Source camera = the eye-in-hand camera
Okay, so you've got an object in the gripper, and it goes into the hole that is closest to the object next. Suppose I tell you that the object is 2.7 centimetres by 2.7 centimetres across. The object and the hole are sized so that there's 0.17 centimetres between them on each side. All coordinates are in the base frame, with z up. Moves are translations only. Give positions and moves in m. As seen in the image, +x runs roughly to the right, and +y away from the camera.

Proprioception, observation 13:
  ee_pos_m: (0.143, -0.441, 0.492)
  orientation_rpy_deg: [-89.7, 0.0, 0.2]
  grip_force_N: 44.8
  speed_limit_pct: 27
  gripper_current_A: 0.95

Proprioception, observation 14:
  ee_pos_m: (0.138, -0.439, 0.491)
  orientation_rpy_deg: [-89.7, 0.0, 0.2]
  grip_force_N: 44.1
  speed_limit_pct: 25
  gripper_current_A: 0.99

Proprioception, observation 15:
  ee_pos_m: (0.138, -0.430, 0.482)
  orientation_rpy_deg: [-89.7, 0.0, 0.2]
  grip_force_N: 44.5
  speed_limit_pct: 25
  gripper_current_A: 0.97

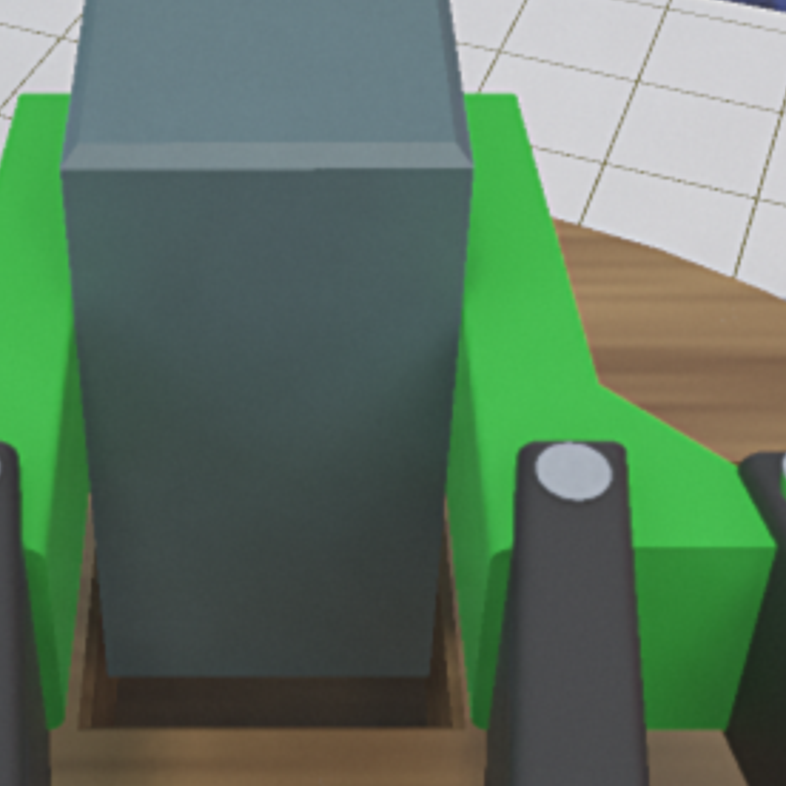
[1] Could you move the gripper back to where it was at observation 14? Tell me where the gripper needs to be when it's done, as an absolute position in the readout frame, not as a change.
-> (0.138, -0.439, 0.491)
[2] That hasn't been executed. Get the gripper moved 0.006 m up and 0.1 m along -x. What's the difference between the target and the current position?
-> (-0.100, 0.000, 0.006)
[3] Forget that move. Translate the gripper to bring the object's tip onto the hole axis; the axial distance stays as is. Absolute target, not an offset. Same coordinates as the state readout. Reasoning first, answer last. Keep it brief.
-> Now at (0.138, -0.430, 0.482)
Move by (0.000, -0.001, 0.000)
x: 0.138 + 0.000 = 0.138
y: -0.430 - 0.001 = -0.431
z: 0.482 + 0.000 = 0.482
=> (0.138, -0.431, 0.482)
